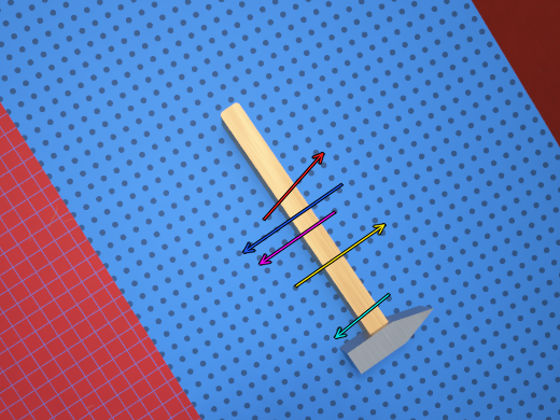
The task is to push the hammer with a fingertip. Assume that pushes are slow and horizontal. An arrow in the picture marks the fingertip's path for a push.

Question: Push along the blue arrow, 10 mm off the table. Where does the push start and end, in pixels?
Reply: From [341, 184] to [244, 251]

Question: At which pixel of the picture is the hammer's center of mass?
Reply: [368, 320]

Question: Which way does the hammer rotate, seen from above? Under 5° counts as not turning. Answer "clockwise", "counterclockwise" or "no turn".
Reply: counterclockwise
